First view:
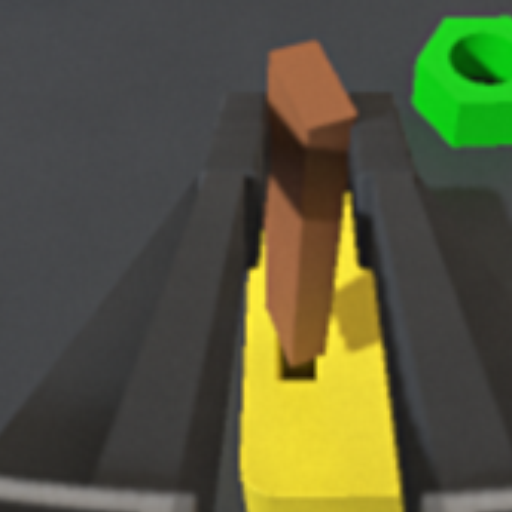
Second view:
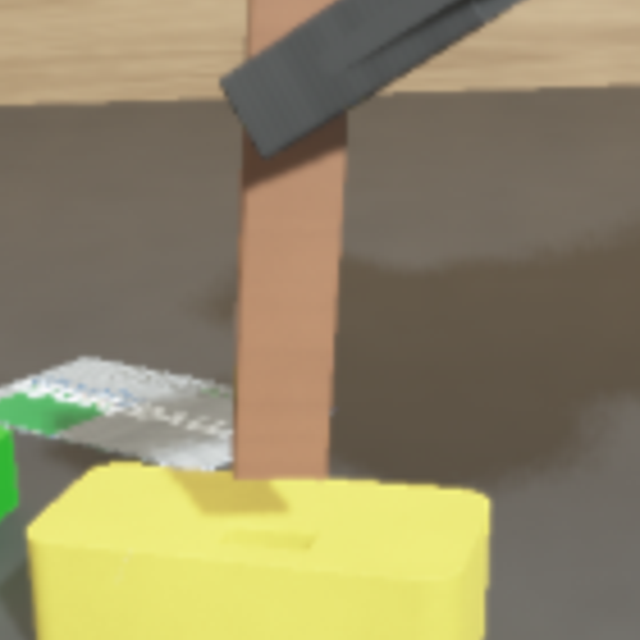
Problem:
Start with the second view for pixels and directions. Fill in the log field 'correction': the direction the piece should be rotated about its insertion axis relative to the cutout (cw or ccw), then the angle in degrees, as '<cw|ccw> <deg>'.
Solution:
cw 21
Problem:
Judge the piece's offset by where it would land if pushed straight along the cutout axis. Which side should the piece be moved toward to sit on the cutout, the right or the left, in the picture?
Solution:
left
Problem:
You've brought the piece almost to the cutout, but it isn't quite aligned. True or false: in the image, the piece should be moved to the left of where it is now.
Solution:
True
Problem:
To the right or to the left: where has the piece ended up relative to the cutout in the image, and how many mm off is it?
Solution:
To the right, 2 mm
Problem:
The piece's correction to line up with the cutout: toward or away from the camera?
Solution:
Away
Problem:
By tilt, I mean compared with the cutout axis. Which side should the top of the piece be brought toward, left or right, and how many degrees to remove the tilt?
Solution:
Left, 4°
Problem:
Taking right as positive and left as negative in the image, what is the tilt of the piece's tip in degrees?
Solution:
-4°
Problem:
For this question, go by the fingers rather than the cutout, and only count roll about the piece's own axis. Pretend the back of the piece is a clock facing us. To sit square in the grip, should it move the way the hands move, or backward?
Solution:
It should move the way the hands move, 21°.
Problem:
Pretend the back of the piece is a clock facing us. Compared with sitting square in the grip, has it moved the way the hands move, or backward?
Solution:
It has moved backward, 21°.
